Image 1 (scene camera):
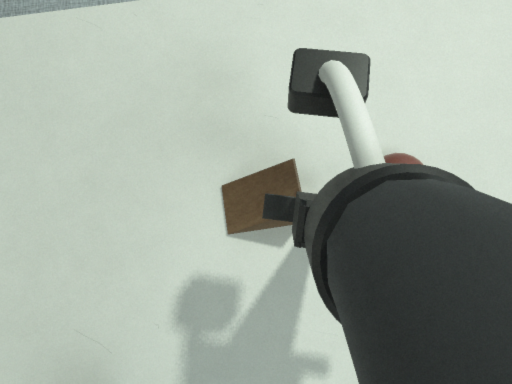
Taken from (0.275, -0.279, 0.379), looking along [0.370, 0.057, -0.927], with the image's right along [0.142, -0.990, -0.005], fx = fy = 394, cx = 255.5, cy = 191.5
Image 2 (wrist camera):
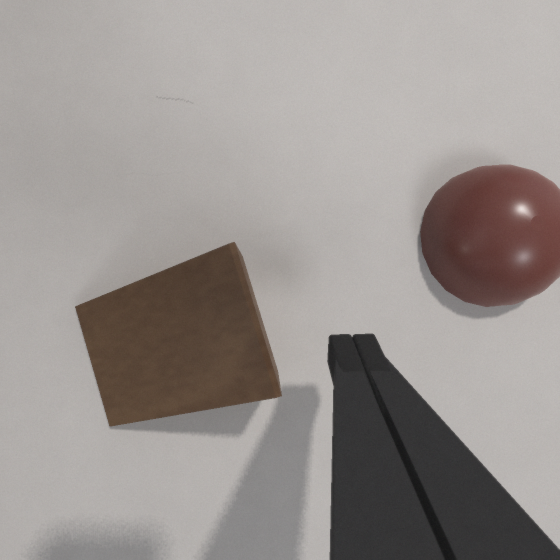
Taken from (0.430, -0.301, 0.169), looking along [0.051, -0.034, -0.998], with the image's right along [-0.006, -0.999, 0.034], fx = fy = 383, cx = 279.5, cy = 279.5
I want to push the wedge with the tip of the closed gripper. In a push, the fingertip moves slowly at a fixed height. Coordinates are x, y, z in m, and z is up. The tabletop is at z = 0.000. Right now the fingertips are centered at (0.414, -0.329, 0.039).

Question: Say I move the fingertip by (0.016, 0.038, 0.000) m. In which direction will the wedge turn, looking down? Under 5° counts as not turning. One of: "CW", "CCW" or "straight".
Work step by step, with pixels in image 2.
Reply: The push goes from (350, 348) to (238, 300).
In image 2, it goes mostly left.
The center of mass is at (196, 334). Projected to the push's height, it's at (183, 341).
The push's line passes above the center of mass.
Pushing left, above the center of mass, turns it counterclockwise.
Answer: CCW
